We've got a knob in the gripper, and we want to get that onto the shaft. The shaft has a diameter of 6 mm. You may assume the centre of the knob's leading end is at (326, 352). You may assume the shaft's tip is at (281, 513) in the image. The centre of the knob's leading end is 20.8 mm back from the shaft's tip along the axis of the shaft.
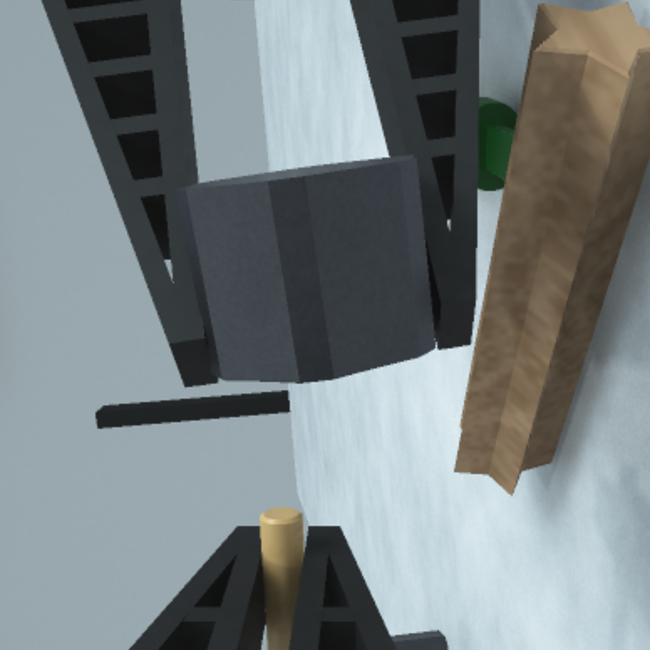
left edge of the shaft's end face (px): (263, 514)
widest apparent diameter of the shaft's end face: 36 px
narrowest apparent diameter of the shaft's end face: 12 px
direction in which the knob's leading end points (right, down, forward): [0.12, 0.92, 0.37]
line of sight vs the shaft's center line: 69°
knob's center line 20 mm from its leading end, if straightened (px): (322, 201)
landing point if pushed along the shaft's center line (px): (330, 492)
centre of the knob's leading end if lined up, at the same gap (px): (273, 364)
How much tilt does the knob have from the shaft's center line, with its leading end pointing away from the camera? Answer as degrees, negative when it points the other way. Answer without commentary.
1
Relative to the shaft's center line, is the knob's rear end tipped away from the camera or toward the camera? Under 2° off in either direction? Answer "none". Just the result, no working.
none
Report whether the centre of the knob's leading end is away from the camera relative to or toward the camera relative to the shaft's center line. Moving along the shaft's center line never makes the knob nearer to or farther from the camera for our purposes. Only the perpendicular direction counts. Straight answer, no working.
away
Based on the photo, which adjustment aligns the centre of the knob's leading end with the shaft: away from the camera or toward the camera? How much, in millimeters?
toward, 8 mm
